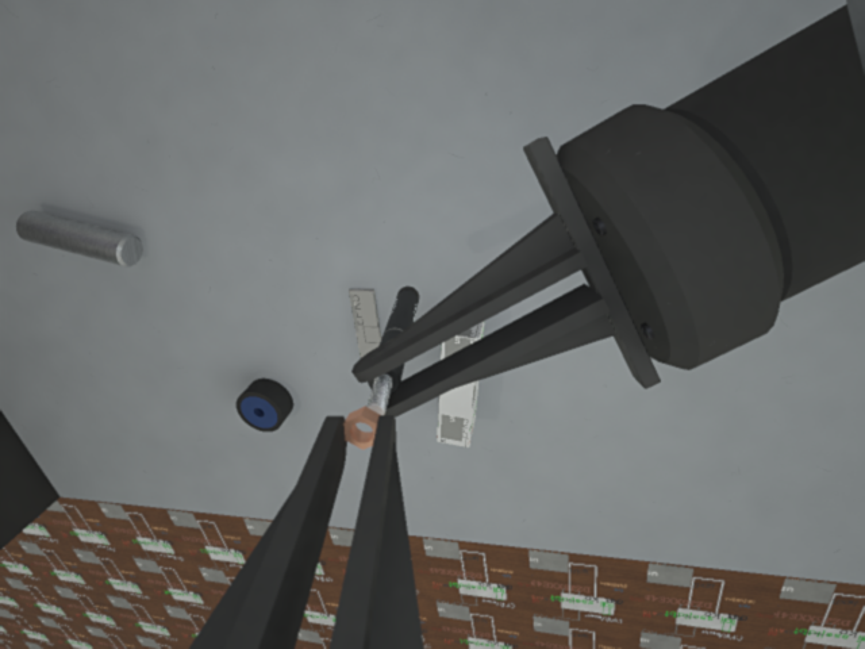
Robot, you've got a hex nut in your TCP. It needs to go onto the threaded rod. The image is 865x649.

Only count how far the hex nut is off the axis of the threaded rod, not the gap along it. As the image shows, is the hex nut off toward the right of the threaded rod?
No

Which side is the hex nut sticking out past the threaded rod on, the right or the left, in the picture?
left
